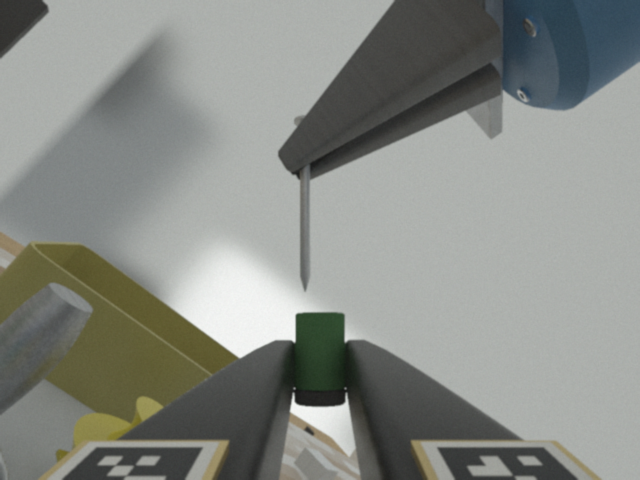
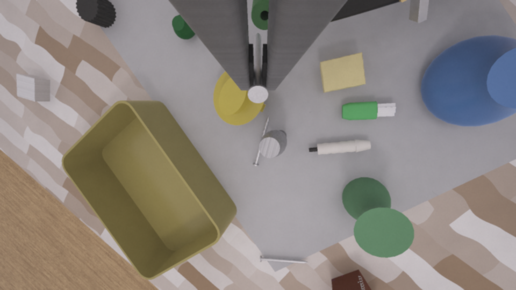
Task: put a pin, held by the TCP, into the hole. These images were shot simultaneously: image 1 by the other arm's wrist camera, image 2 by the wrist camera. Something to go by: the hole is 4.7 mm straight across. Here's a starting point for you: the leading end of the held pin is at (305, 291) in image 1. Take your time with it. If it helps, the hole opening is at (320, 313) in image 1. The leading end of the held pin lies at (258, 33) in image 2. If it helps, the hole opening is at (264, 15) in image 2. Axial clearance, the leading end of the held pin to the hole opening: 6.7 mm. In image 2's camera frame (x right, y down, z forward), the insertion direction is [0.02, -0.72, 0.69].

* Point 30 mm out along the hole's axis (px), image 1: (320, 213)
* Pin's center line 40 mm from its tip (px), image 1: (304, 167)
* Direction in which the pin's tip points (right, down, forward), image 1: [0.01, 0.98, -0.20]
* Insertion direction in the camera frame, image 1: [0.00, 0.98, -0.22]
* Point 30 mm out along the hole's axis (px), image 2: (264, 38)
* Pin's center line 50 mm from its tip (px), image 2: (258, 84)
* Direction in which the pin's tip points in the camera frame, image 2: [0.00, -0.72, 0.69]
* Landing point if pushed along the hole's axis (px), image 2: (258, 28)
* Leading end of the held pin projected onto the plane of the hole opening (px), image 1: (304, 314)
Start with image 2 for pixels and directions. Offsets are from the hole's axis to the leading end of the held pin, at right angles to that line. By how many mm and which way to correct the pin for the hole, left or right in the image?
3.3 mm right
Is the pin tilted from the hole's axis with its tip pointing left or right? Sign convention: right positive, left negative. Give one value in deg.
-1
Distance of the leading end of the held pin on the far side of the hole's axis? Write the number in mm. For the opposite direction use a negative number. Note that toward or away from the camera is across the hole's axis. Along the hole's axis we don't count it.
+6.3
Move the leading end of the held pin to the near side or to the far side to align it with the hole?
Near side
